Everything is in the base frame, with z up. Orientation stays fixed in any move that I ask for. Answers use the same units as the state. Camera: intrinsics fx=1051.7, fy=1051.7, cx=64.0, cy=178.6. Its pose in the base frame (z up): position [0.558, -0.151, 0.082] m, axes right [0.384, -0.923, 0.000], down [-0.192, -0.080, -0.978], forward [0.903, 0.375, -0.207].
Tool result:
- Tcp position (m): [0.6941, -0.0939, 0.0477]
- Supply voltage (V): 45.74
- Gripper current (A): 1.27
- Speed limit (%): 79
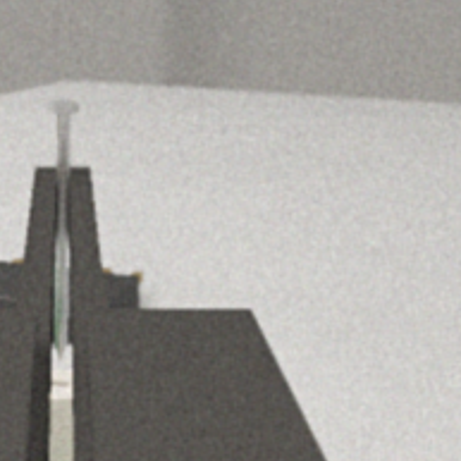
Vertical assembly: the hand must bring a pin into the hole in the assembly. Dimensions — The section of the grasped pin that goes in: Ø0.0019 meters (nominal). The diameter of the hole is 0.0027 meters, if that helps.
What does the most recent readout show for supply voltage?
45.74 V
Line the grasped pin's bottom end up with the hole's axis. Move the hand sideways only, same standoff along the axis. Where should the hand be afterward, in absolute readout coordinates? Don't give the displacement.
[0.6922, -0.0948, 0.0477]
